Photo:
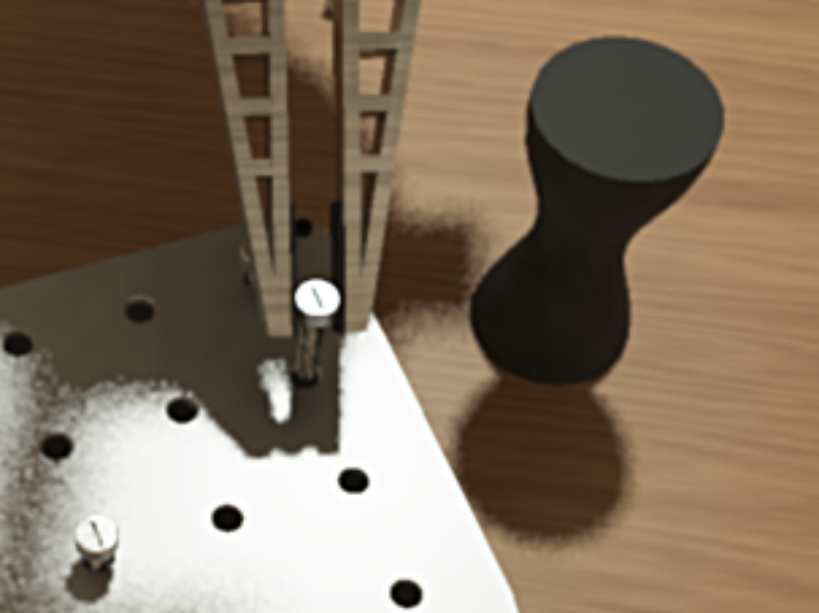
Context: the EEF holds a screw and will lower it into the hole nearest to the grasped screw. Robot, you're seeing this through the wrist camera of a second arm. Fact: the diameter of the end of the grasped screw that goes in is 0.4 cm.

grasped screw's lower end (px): (306, 369)
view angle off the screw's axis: 37°
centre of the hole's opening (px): (304, 375)
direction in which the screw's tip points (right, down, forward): [-0.01, 0.46, 0.89]
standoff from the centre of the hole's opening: 2.9 mm
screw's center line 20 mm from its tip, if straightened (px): (316, 300)
